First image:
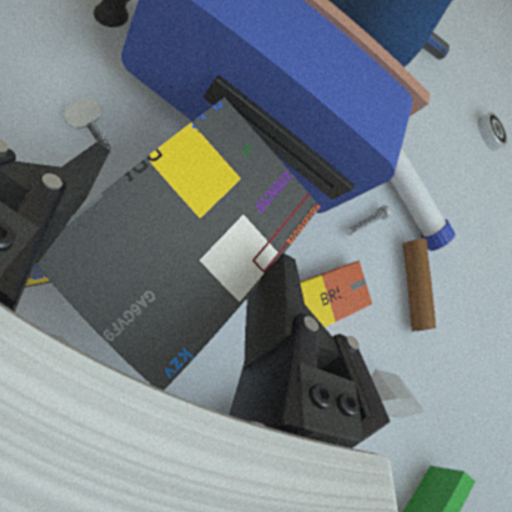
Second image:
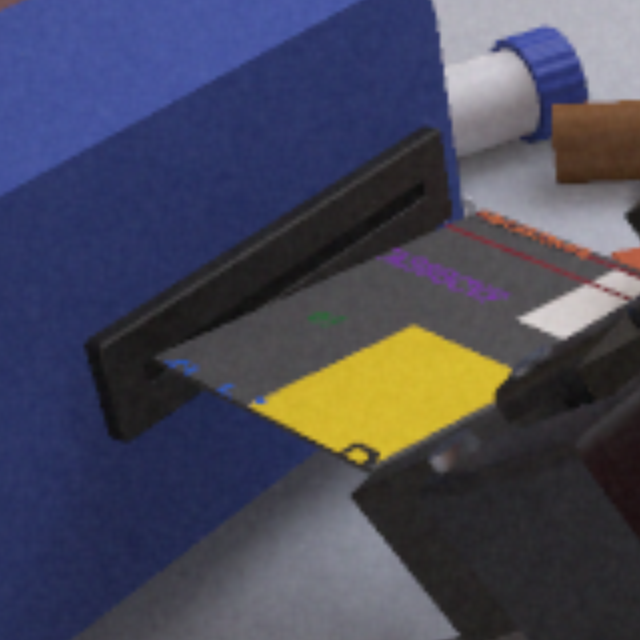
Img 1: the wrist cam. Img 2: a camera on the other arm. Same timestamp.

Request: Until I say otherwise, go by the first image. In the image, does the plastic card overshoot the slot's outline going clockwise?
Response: Yes.
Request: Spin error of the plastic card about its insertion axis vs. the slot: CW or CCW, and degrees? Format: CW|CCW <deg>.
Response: CW 2
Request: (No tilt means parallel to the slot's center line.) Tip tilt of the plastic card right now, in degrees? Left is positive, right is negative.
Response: -11°
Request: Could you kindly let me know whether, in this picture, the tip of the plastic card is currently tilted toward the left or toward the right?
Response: The tip is tilted toward the right.
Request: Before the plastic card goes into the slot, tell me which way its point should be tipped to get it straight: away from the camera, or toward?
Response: Toward
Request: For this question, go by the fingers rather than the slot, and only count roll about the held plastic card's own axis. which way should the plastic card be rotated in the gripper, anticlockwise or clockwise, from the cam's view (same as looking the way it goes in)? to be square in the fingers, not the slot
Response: anticlockwise
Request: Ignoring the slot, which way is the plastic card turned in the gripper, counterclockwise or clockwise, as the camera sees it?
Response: It's turned clockwise in the gripper.
